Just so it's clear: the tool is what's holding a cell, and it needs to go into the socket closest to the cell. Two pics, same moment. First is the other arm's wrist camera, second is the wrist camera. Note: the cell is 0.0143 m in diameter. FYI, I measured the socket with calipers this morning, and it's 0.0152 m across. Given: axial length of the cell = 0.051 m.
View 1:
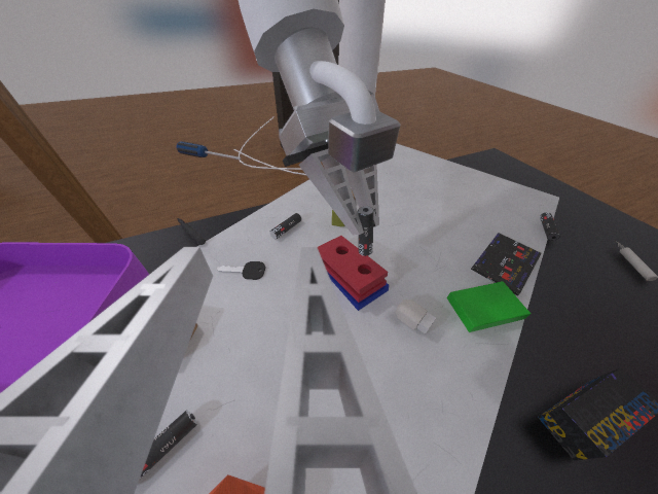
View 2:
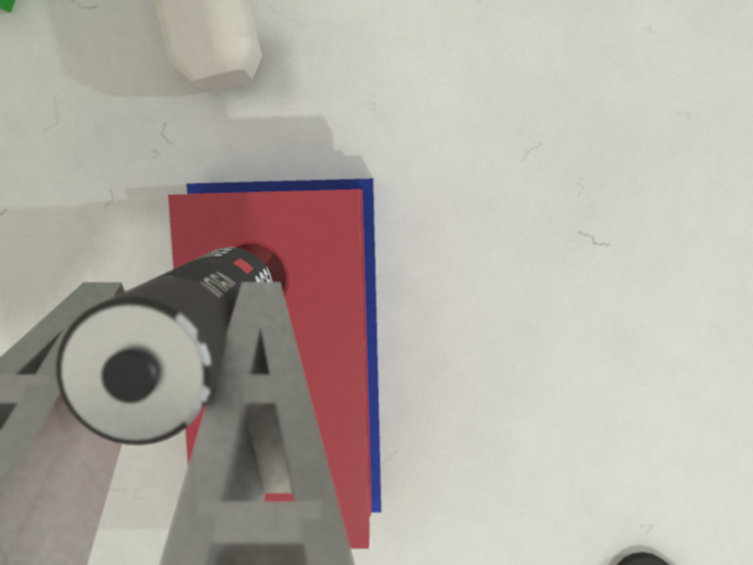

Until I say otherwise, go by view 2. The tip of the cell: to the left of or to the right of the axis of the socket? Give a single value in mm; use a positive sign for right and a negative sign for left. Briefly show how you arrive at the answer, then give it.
Tip at (231, 288), socket at (250, 278)
Gap along the axis ≈ 29.3 mm
Pushed straight in, it lands at (264, 267)
Its miss has a component of 14.3 px right
Scale that way ≈ 4.58 px/mm
Offset = 14.3 / 4.58 = 3.1 mm
Answer: 3.1
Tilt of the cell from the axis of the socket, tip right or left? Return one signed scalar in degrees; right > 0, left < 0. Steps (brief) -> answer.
Tip at (231, 288)
50 mm back along its center line: (132, 373)
If it were straight, that would be at (99, 373)
The difference has a component of 33.0 px right
At about 10.71 px/mm, that's 33.0 / 10.71 = 3.1 mm
Its tail end leans asin(3.1 / 50) = 4° that way, so its tip points left
Answer: -4
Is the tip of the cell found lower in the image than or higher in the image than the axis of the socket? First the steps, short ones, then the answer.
Tip at (231, 288), socket at (250, 278)
Gap along the axis ≈ 29.3 mm
Pushed straight in, it lands at (264, 267)
Its miss has a component of 11.1 px toward the top of the picture
Scale that way ≈ 4.56 px/mm
Offset = 11.1 / 4.56 = 2.4 mm
Answer: higher
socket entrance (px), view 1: (364, 268)
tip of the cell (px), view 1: (365, 251)
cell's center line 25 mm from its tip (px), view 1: (365, 232)
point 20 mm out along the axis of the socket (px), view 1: (365, 255)
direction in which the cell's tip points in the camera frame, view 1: [0.09, 0.73, 0.67]
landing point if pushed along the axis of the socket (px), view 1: (364, 271)
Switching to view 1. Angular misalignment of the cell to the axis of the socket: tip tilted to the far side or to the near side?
far side
